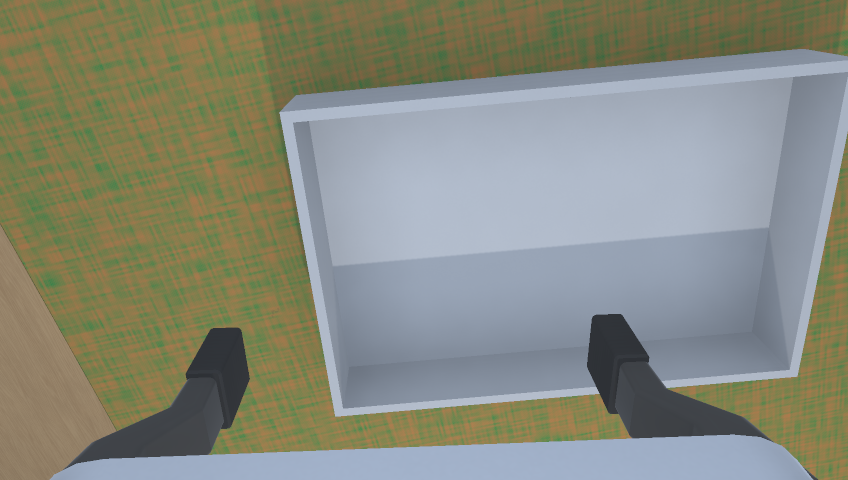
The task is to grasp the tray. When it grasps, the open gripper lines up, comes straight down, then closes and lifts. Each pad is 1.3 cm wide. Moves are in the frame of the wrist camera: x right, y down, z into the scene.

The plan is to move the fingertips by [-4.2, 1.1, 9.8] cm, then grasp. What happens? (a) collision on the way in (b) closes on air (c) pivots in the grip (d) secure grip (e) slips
b

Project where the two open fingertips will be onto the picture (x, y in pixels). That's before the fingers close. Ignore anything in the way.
[216, 333] and [419, 326]

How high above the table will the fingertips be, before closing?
3.6 cm

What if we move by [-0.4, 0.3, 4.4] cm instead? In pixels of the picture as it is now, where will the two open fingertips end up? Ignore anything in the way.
[274, 336] and [535, 326]

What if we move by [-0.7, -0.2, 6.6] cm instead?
[282, 312] and [516, 304]

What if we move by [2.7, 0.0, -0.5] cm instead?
[358, 359] and [712, 346]

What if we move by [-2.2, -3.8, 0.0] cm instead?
[153, 196] and [496, 185]
